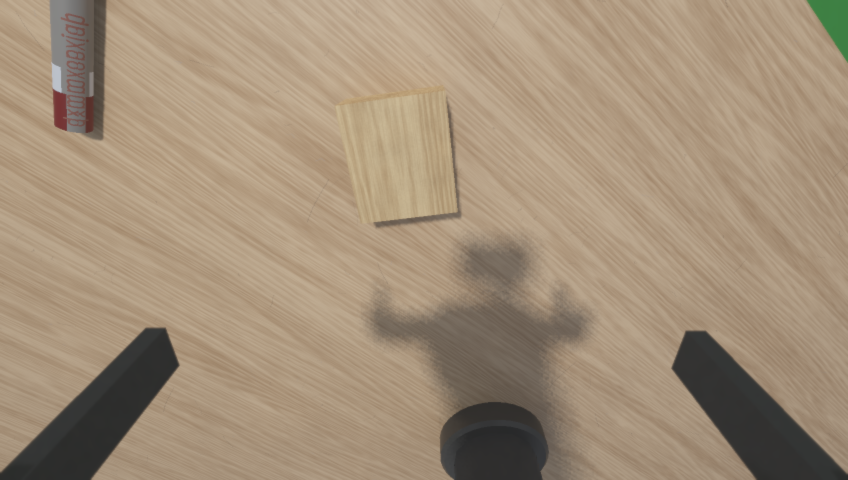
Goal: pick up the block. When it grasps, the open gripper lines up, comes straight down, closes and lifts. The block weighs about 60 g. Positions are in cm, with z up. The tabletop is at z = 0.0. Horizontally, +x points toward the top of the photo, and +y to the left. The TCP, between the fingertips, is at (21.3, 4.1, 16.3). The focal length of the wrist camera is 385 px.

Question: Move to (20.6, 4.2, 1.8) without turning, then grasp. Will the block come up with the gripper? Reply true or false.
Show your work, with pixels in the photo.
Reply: Open fingertips: (331, 173) and (518, 174)
Their height above the table: 1.8 cm
Way in: clear.
The fingers overlap it by 1.1 cm from their tips.
Width at the pads: 5.5 cm
Once gripped, the pads press on it about 10° from head-on.
Weight: about 60 g
Center of mass: (401, 155), 1.0 cm horizontally from the middle of where it's gripped
The pads can hold that.
Answer: true
